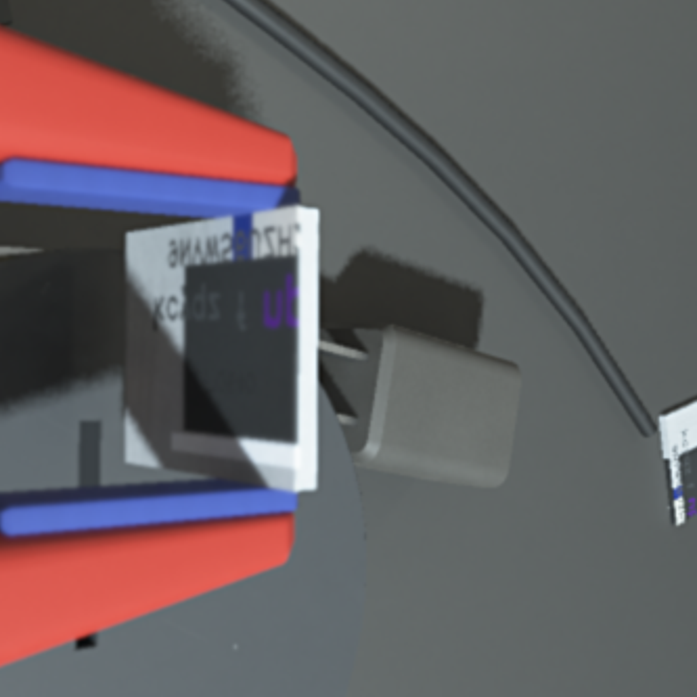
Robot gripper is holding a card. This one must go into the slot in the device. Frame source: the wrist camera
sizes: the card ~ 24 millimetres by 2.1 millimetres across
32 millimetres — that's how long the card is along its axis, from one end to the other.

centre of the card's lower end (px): (134, 347)
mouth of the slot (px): (88, 534)
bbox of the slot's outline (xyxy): [74, 420, 101, 650]
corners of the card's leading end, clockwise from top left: (126, 233), (144, 234), (142, 460), (124, 461)
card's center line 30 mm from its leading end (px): (294, 348)
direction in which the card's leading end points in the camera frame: [-0.60, -0.01, 0.80]
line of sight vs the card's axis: 27 degrees
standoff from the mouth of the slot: 5.2 mm
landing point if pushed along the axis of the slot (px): (108, 346)
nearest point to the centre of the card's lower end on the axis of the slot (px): (114, 541)

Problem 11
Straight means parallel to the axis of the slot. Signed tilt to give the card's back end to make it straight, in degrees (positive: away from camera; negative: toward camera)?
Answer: +6°

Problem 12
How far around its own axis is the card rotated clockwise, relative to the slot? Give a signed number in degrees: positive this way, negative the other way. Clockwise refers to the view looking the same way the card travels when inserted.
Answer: -1
